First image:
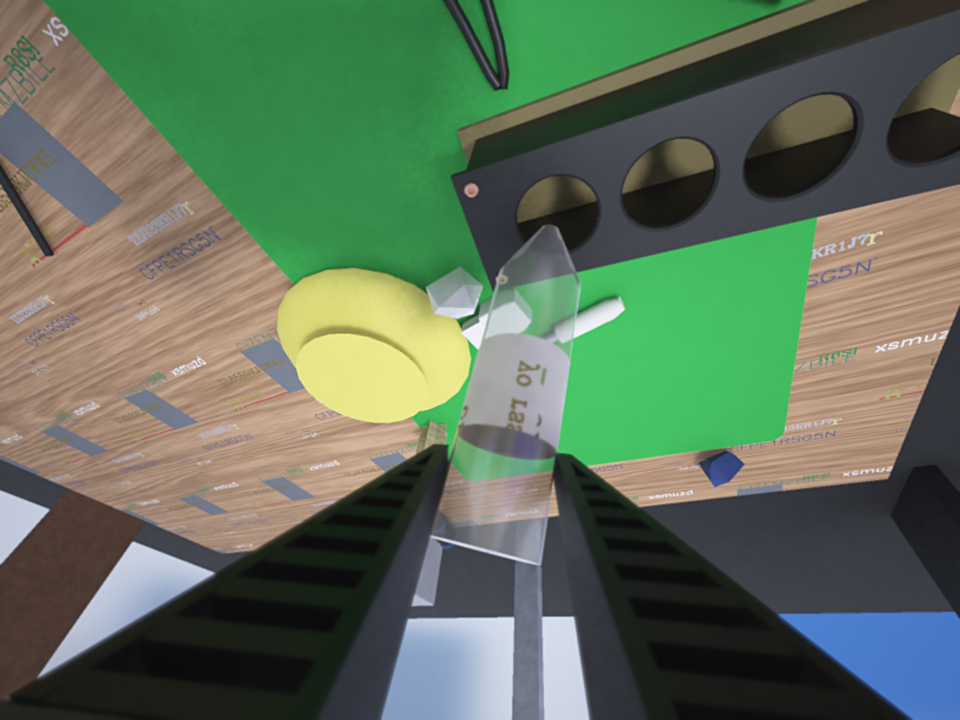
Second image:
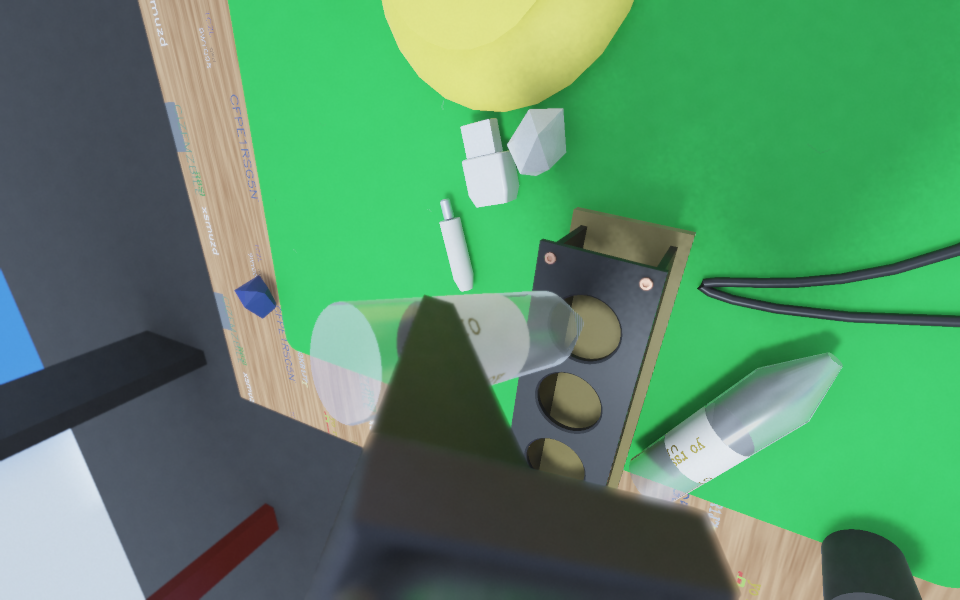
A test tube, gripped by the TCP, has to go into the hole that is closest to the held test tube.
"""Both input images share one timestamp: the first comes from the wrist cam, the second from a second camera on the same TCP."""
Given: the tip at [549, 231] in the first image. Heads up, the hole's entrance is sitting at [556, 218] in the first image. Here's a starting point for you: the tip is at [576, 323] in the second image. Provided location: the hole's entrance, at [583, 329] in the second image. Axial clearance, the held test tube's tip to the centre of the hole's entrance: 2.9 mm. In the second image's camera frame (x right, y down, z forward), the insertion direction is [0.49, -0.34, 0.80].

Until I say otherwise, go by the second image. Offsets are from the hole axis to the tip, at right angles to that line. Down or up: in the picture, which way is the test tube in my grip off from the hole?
up
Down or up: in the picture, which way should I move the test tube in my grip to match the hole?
down
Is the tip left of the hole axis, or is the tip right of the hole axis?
Left
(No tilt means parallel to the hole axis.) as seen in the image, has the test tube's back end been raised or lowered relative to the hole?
it's been raised.
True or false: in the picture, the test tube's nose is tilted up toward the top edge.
False
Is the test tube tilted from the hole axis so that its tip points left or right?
Right
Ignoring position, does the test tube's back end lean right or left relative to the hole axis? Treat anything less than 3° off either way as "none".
Left
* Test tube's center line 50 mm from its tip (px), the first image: [523, 356]
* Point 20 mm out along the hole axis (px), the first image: [560, 247]
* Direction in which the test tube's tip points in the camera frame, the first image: [0.23, -0.86, 0.45]
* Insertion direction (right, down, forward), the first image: [0.09, -0.70, 0.71]
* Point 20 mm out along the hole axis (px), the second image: [565, 352]
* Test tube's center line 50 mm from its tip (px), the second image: [493, 337]
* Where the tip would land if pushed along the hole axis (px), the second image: [578, 320]
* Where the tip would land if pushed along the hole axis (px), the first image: [549, 228]
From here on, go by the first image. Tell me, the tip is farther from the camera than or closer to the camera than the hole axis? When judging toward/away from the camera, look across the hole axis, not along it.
Farther
